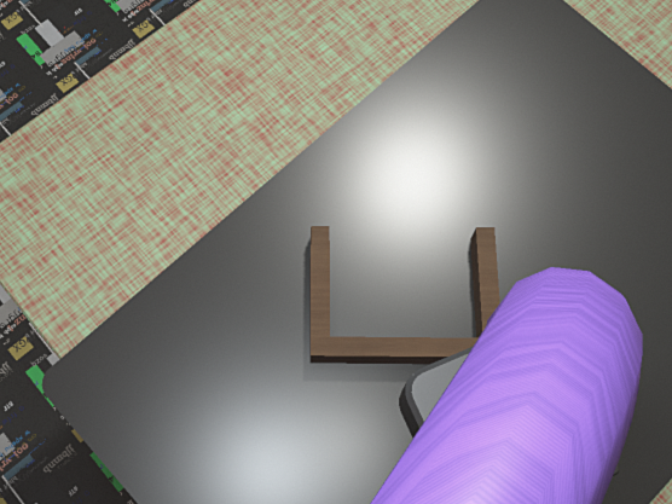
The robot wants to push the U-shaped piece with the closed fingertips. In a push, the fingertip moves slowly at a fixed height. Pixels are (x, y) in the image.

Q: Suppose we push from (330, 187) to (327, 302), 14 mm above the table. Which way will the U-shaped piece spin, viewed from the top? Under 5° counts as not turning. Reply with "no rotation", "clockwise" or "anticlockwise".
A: anticlockwise
